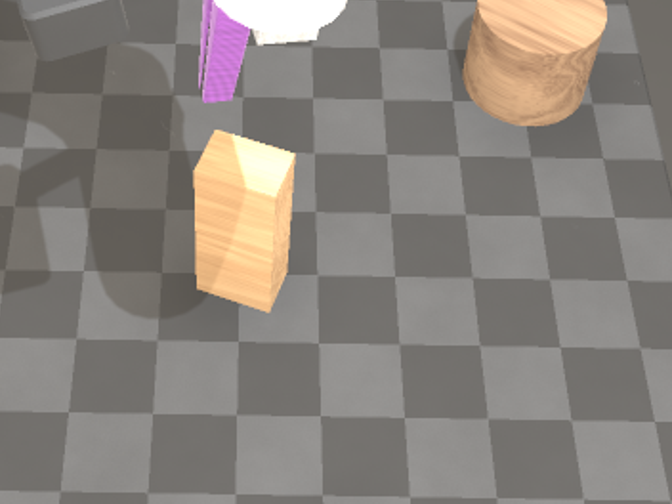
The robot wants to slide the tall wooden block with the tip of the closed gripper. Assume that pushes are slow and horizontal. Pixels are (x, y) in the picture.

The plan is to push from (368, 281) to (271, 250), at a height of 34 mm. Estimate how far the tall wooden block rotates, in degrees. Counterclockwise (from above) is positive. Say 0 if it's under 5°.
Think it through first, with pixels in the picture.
In the picture, it goes mostly left.
The center of mass is at (243, 224). Projected to the push's height, it's at (243, 241).
The push's line passes through the center of mass.
Pushing left, through the center of mass, slides it with almost no turn.
Answer: 0
